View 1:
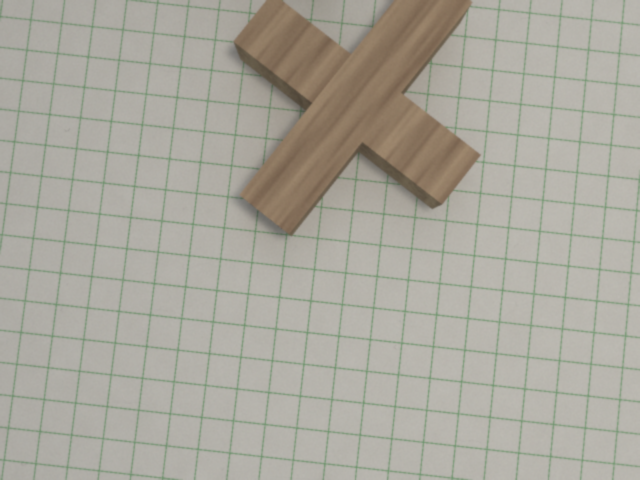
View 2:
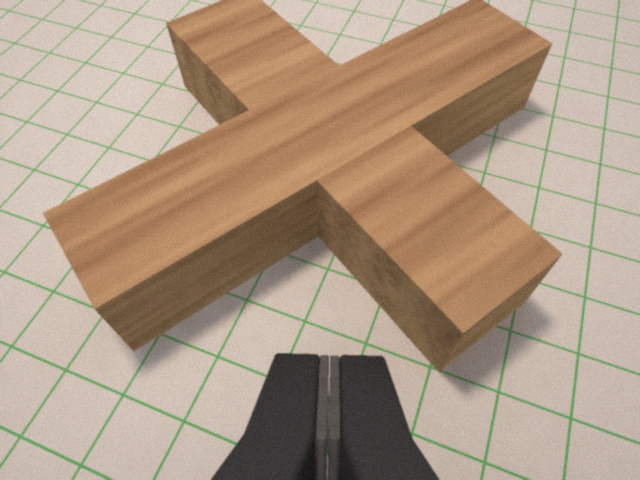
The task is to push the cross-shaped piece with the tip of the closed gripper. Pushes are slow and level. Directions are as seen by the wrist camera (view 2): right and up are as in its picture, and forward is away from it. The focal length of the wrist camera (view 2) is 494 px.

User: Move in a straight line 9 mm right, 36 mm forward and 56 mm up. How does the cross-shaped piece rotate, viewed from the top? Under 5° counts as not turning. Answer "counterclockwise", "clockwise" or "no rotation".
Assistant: counterclockwise
